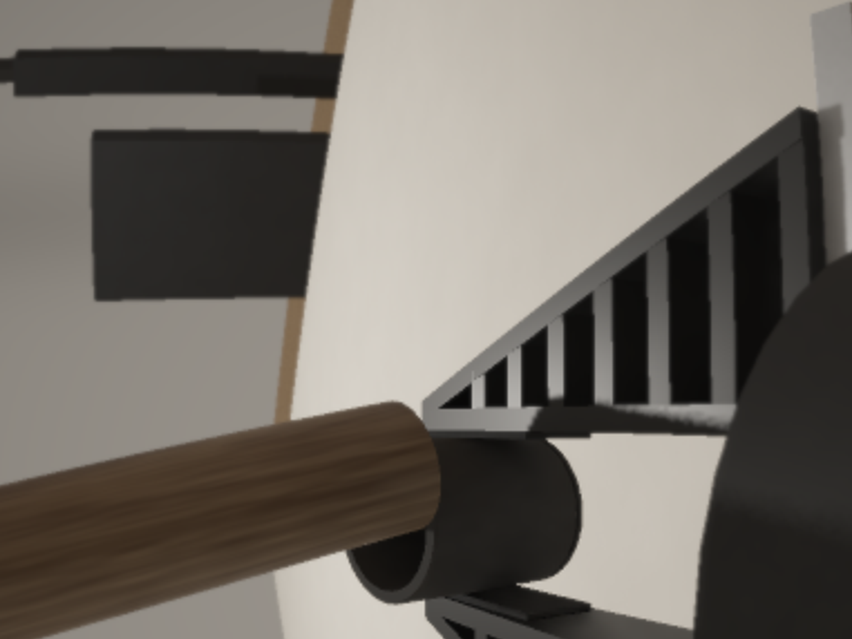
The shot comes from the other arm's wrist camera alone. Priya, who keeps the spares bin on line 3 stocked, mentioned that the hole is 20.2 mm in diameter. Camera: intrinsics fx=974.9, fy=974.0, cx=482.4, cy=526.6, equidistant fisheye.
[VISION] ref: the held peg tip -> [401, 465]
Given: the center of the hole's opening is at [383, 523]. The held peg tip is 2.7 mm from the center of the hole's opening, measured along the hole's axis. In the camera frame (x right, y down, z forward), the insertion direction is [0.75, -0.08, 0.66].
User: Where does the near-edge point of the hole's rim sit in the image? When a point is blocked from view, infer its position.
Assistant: [426, 521]
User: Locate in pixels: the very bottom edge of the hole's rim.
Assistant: [389, 591]
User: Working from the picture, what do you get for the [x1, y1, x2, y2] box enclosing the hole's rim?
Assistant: [345, 454, 426, 591]
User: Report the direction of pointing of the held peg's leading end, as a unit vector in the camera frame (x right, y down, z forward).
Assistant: [0.78, -0.23, 0.58]
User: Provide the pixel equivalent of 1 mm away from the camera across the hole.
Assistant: 3.9
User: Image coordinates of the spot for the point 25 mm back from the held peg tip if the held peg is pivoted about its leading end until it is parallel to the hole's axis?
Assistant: [239, 475]
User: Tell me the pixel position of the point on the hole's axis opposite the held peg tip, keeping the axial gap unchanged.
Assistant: [368, 524]
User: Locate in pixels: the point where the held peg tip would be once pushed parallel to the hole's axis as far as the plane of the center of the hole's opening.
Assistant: [416, 464]
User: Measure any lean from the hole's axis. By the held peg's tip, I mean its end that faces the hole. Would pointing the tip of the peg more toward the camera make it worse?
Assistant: Yes
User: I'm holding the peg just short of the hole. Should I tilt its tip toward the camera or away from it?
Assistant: Away from the camera.
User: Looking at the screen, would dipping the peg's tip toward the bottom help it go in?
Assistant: Yes
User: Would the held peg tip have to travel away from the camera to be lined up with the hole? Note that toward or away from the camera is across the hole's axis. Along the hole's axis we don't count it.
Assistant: yes
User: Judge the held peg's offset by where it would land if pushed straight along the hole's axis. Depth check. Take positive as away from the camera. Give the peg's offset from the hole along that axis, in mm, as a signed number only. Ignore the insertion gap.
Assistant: -9.0
